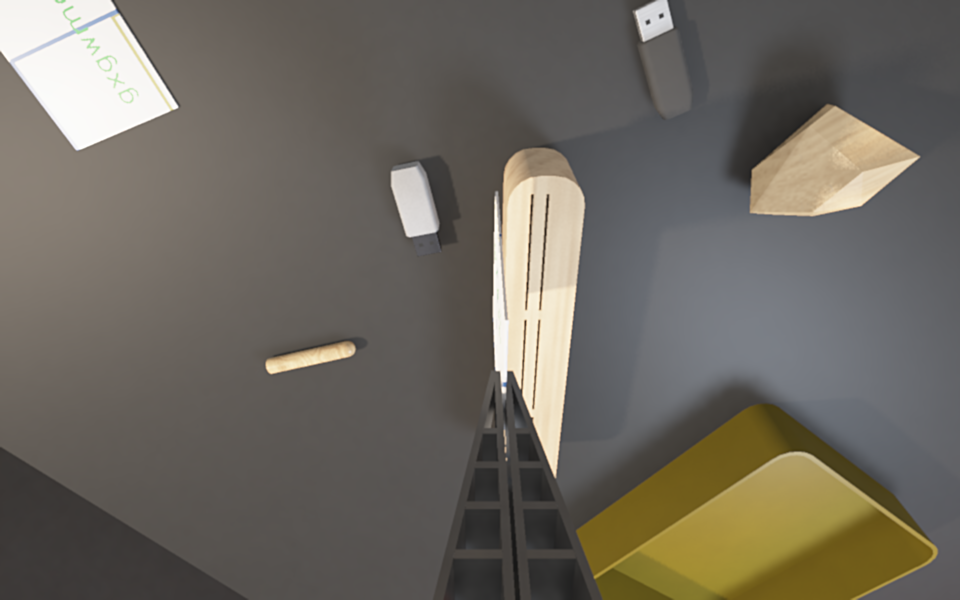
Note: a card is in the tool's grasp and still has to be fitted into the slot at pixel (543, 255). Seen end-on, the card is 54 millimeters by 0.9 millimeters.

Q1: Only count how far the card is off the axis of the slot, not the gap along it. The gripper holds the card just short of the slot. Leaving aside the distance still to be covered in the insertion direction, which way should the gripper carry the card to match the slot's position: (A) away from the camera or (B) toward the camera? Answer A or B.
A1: A
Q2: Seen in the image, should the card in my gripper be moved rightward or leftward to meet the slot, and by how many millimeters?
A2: Rightward, 19.5 mm
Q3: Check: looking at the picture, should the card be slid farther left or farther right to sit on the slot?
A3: Farther right
